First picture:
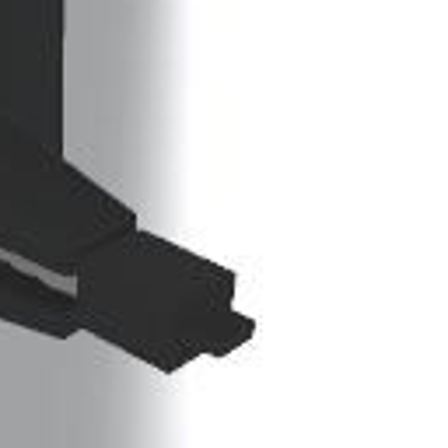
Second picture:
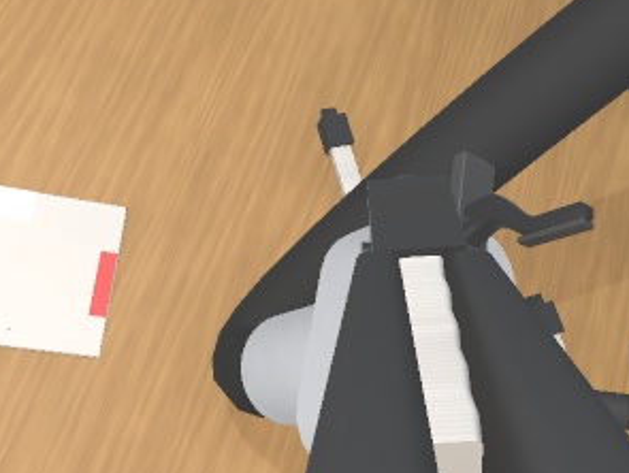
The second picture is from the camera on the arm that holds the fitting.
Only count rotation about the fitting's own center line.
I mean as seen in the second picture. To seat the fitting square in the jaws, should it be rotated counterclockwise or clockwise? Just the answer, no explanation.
clockwise

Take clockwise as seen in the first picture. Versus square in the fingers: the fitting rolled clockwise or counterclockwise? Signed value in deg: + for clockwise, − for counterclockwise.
5
